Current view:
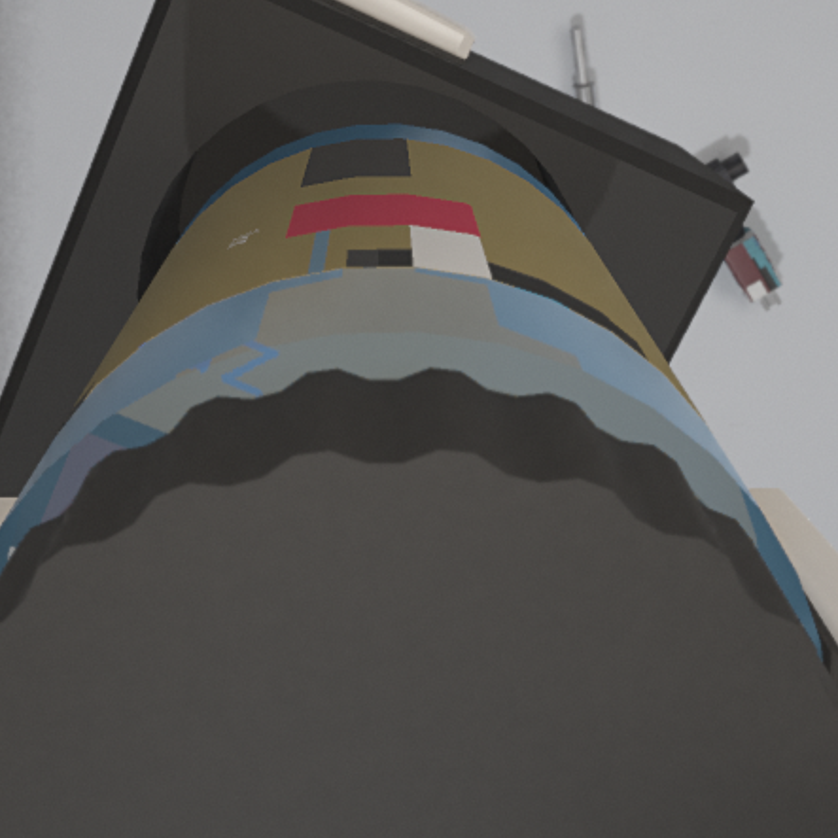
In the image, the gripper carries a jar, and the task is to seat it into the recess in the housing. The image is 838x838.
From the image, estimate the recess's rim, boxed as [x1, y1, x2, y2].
[137, 80, 588, 513]

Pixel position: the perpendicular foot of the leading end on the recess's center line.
[364, 353]

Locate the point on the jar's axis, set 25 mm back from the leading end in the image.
[384, 424]

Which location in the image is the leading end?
[384, 349]

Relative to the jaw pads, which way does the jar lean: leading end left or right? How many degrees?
0°

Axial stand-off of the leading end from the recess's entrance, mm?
19.8 mm

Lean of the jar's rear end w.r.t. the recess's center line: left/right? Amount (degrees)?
0°

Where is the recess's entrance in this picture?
[364, 307]

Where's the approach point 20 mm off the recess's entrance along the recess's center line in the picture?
[364, 353]

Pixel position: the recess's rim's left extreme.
[138, 309]

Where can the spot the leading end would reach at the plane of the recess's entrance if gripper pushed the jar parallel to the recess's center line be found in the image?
[382, 303]

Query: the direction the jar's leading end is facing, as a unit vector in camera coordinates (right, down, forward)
[-0.02, -0.27, 0.96]
